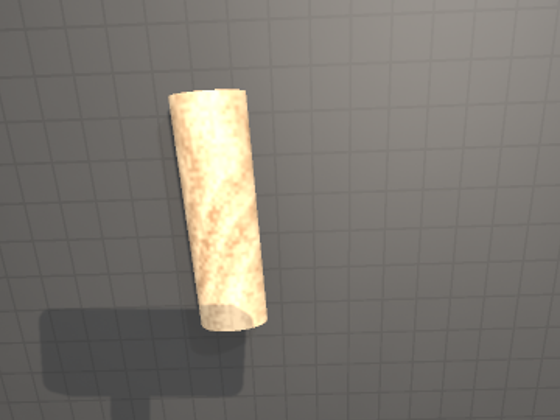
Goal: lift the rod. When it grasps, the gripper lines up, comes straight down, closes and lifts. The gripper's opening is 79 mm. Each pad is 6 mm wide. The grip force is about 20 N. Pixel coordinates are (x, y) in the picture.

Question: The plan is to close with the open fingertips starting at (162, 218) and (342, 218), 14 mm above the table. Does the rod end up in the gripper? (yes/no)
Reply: yes
